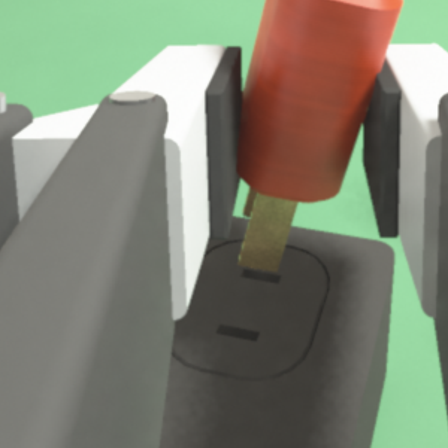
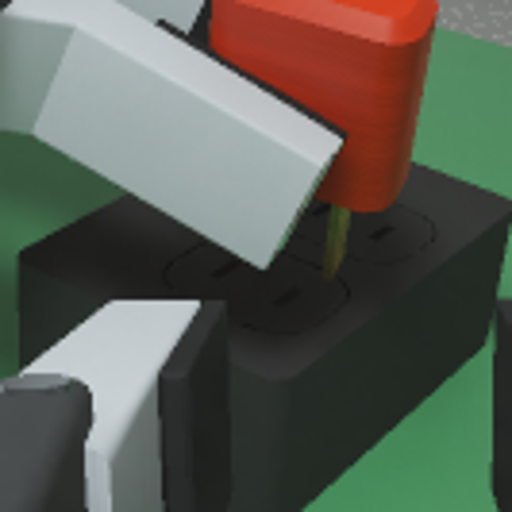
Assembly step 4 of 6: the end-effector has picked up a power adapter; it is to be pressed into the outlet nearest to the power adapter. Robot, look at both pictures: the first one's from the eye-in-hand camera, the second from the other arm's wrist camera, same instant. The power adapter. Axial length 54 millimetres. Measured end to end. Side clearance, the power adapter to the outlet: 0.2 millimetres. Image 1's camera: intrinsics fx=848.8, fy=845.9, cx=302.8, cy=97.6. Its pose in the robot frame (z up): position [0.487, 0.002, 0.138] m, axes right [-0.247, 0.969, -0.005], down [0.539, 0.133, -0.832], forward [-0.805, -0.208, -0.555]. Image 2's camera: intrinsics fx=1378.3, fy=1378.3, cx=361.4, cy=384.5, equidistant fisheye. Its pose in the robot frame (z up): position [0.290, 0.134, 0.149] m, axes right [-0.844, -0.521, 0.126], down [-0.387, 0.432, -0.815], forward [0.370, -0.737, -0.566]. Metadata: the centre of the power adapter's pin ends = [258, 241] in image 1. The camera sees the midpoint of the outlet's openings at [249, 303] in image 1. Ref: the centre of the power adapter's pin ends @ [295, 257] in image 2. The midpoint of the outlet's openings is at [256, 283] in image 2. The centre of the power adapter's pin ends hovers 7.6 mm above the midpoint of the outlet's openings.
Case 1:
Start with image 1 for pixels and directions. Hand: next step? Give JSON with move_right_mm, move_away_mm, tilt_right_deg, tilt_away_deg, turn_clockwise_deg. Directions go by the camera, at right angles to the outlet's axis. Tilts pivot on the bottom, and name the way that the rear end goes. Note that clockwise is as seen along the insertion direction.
{"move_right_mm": -2.0, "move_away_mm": -6.5, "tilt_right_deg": -15, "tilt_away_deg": -3, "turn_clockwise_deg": 15}
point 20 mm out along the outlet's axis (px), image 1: [244, 212]
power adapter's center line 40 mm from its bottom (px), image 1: [319, 30]
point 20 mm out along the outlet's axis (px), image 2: [267, 175]
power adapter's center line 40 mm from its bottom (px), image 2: [318, 57]
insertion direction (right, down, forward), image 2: [-0.13, 0.81, 0.57]
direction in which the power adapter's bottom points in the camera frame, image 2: [-0.11, 0.64, 0.76]
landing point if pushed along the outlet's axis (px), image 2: [290, 297]
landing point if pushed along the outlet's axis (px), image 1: [260, 274]
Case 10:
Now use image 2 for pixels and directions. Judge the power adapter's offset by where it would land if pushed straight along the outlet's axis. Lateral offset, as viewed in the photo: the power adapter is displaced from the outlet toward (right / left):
Right
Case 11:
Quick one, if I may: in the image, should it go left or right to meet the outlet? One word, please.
left
